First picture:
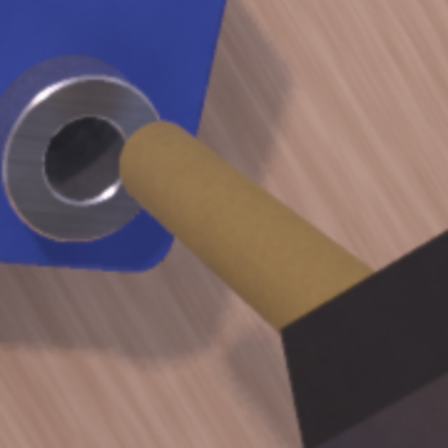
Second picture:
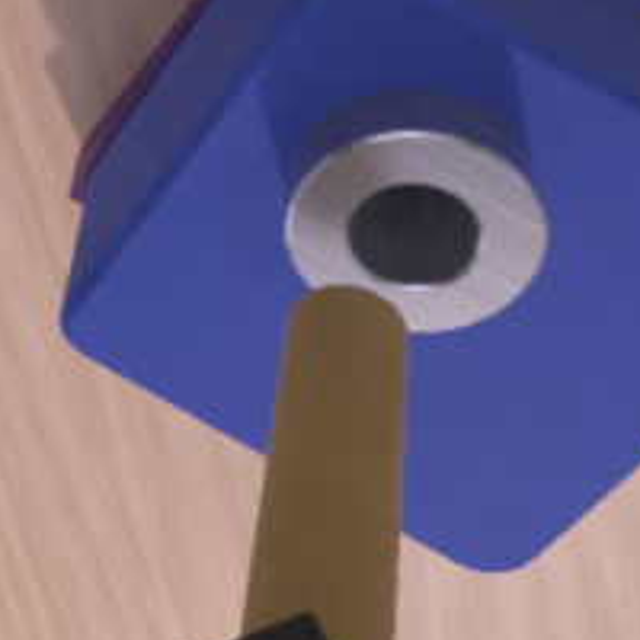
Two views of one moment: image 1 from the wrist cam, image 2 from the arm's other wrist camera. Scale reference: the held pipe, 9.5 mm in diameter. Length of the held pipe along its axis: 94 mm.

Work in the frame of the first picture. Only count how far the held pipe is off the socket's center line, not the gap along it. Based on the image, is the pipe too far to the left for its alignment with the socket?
No
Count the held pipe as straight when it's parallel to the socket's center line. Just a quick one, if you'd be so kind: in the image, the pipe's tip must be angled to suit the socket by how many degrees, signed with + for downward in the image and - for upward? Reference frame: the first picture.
-2°
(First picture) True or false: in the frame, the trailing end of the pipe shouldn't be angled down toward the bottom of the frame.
False
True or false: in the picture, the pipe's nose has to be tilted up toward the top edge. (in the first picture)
True
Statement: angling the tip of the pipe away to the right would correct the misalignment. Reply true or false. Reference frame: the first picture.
true
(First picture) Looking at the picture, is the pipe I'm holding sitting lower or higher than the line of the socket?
higher
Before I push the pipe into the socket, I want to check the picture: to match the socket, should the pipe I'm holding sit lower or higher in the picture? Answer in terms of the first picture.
lower
